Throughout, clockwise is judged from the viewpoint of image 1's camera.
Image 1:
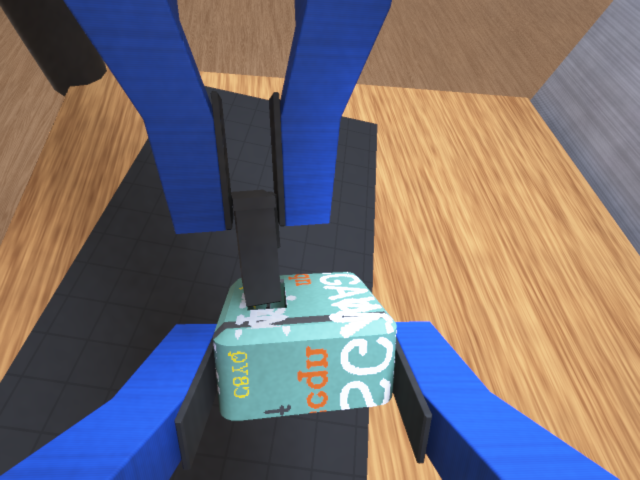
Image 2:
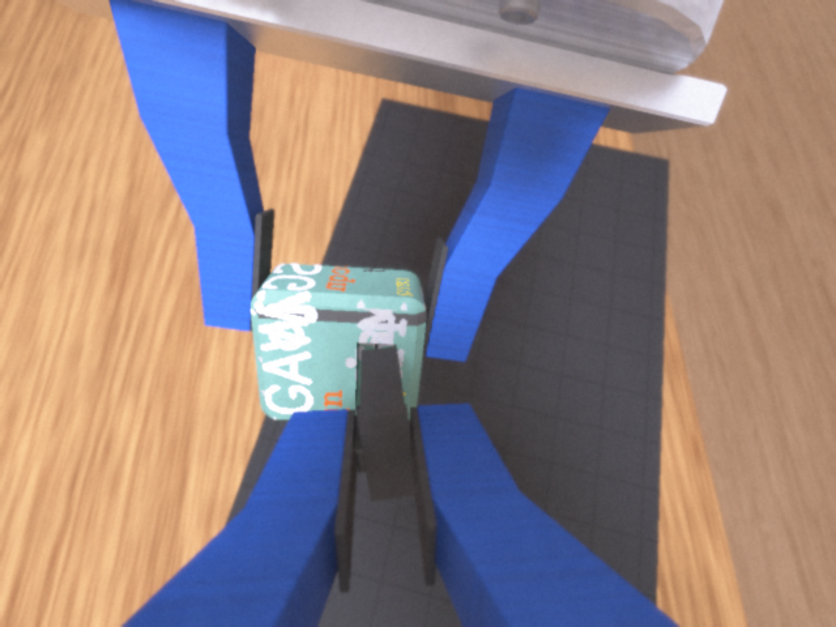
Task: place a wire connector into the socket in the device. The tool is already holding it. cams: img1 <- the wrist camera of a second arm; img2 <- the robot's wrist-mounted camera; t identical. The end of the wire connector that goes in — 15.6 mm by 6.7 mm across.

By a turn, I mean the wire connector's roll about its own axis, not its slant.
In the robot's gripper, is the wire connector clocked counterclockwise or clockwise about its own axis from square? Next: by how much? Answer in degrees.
Counterclockwise, 4°
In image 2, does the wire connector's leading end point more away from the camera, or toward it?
Away
